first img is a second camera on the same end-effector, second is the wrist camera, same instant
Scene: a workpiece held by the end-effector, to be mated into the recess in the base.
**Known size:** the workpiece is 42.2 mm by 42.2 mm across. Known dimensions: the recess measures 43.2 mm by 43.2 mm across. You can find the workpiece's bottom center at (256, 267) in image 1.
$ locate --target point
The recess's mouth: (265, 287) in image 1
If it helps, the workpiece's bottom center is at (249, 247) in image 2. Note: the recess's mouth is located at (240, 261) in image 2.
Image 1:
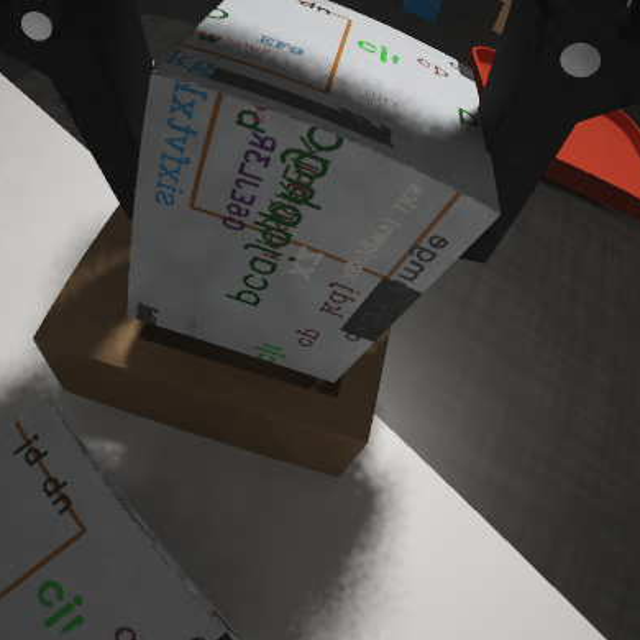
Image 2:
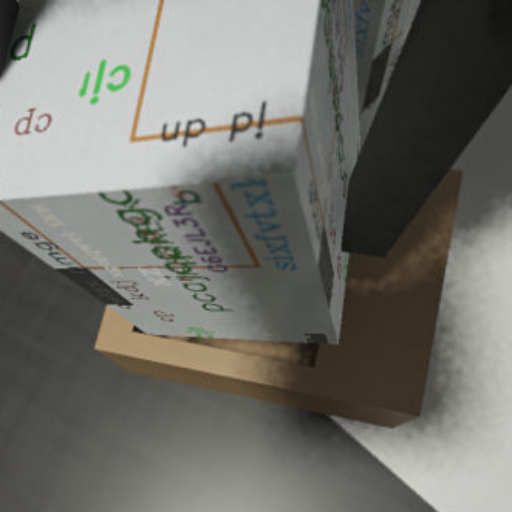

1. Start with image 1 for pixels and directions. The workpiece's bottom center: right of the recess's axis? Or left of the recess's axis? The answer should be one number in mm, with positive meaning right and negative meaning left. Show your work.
Bottom at (256, 267), recess at (265, 287)
Gap along the axis ≈ 6.6 mm
Pushed straight in, it lands at (254, 286)
Its miss has a component of 11.6 px left
Scale that way ≈ 4.44 px/mm
Offset = 11.6 / 4.44 = 2.6 mm
=> -2.6
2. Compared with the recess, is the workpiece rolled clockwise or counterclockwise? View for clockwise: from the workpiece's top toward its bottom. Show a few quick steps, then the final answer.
Across its bottom, its midline runs from (163, 236) to (346, 299)
Matched to the recess, that would run from (166, 231) to (345, 305)
So it's rolled about 5° counterclockwise
=> counterclockwise
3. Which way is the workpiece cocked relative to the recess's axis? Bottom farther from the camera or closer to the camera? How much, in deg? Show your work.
If it were straight, the workpiece would be seen about 41° from end-on
It's seen about 39° from end-on
Its top leans 41 - 39 = 2° closer to the camera, so its bottom points farther from the camera
=> farther, 2°
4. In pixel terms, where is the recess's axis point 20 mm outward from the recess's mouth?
(275, 224)
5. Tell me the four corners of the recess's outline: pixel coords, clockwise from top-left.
(210, 203), (372, 250), (337, 398), (137, 337)
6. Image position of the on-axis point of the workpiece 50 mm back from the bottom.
(351, 69)
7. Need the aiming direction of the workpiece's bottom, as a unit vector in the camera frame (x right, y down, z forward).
[-0.34, 0.37, 0.86]
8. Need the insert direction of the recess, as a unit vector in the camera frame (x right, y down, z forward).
[-0.17, 0.43, 0.88]
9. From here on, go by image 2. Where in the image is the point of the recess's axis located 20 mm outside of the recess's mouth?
(231, 214)
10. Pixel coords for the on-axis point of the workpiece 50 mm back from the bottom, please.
(144, 41)
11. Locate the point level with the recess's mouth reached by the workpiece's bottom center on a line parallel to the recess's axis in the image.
(252, 260)
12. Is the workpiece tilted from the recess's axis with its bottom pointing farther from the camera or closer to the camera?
closer
